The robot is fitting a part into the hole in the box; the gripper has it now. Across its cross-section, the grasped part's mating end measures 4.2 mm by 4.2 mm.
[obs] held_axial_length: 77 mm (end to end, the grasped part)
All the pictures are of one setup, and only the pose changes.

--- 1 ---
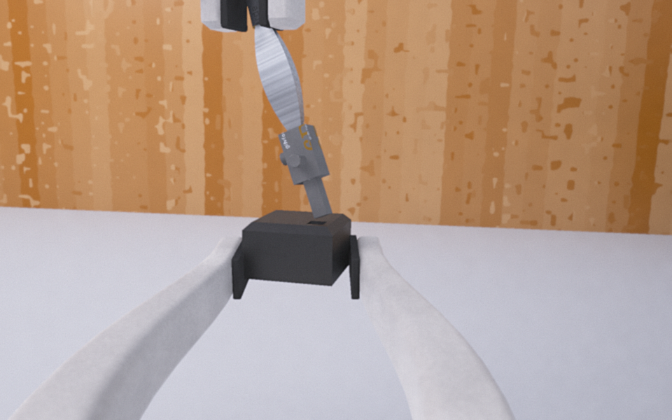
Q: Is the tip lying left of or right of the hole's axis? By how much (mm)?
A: Right, 1.9 mm
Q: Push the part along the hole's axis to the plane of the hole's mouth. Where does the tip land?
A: (323, 222)

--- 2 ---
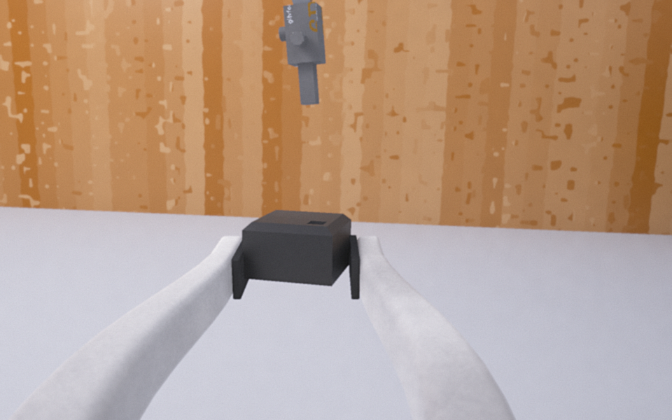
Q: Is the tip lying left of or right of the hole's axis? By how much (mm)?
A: Left, 2.2 mm
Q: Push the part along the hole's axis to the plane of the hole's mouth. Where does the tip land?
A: (309, 222)

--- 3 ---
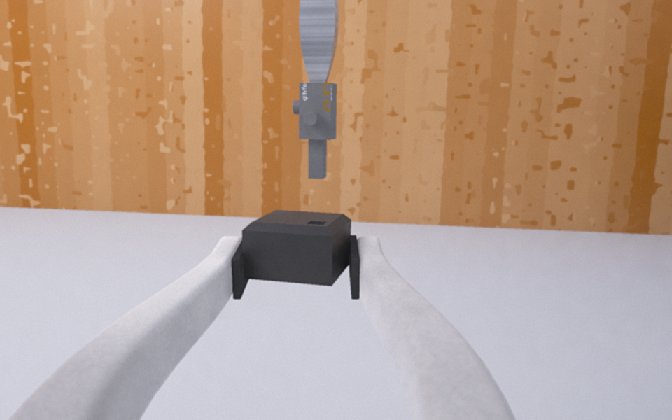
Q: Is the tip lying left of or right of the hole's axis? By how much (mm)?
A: 0.0 mm
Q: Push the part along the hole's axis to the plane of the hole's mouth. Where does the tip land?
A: (316, 222)

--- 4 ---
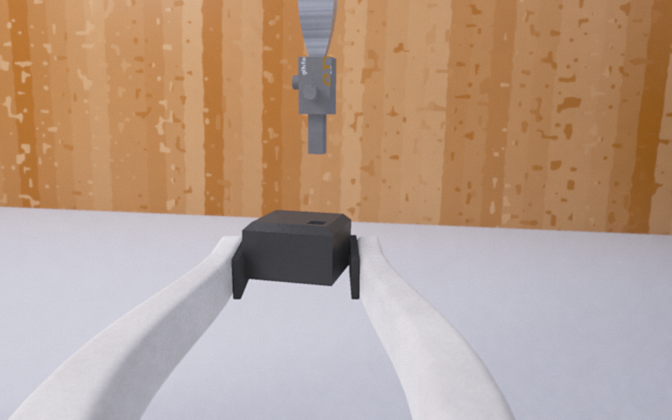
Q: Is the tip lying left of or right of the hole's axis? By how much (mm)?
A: Left, 0.1 mm
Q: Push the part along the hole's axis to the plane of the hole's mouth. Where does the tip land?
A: (316, 222)

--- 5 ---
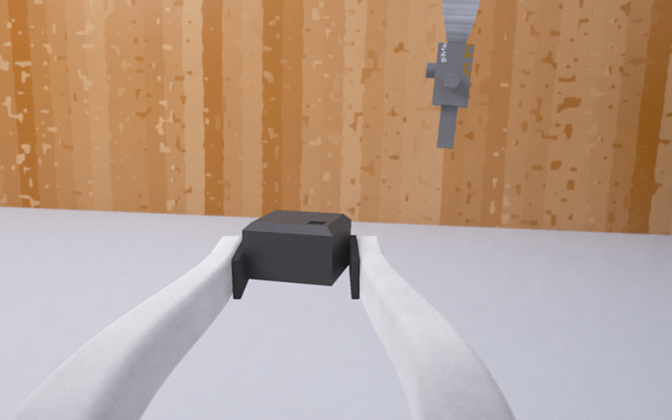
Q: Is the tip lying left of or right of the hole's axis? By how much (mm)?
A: Right, 34.1 mm
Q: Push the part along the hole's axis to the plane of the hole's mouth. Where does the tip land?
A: (440, 232)
